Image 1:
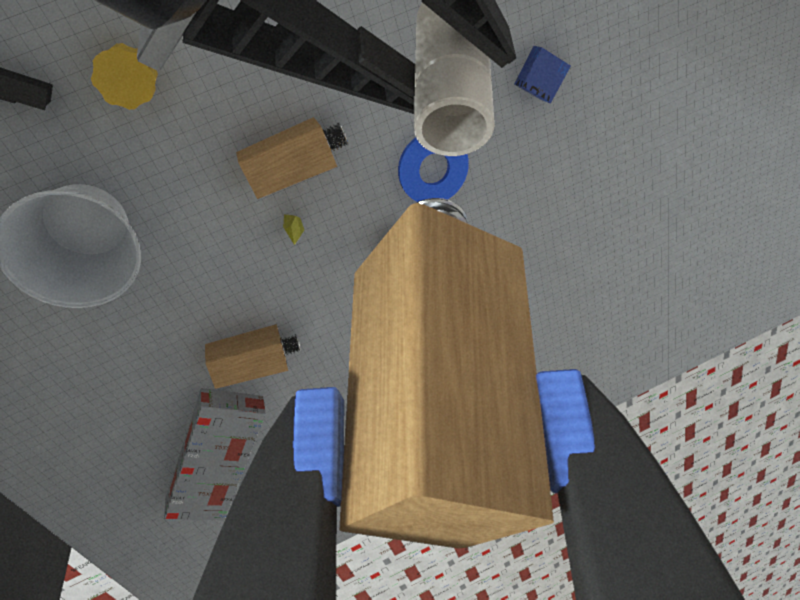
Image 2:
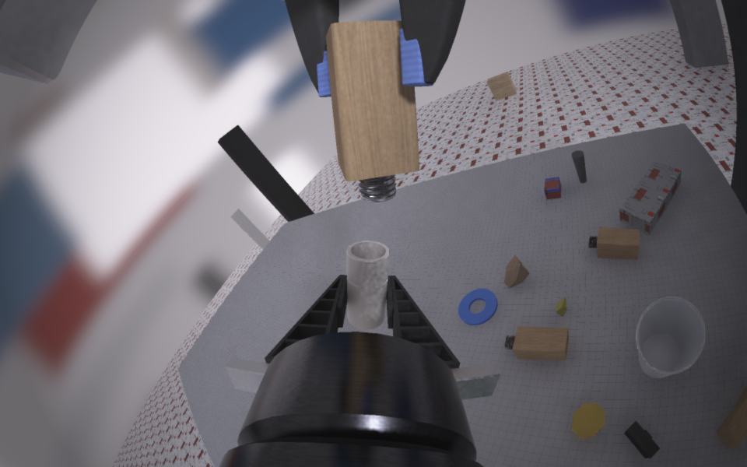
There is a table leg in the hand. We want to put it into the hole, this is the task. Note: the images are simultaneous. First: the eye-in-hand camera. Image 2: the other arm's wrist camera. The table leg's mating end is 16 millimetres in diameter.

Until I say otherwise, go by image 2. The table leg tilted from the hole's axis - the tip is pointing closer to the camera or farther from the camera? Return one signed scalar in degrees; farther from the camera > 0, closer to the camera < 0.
6
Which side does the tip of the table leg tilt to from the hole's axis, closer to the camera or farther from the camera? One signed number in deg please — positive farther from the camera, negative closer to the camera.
6
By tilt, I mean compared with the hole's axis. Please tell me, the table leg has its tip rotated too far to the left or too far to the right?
Too far to the right.
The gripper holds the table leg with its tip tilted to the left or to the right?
The tip is tilted to the right.
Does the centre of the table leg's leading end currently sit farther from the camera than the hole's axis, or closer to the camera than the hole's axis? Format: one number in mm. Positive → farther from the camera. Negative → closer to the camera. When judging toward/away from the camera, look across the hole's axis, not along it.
-3.8
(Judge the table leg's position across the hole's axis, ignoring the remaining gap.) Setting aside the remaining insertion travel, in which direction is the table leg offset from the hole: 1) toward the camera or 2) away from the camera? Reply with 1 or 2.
1
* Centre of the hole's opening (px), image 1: [454, 129]
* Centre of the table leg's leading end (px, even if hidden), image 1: [434, 220]
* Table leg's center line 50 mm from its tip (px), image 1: [439, 419]
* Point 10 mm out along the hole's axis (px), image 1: [454, 159]
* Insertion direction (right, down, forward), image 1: [0.03, -0.90, 0.44]
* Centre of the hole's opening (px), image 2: [368, 250]
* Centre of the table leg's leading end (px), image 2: [378, 195]
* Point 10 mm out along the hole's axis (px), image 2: [369, 231]
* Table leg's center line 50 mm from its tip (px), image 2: [367, 74]
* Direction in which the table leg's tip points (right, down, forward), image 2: [0.08, 0.85, 0.53]
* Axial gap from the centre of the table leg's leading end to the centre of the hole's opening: 29.1 mm
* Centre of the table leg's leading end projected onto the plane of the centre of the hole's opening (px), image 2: [375, 254]
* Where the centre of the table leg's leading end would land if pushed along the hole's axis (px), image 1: [434, 128]
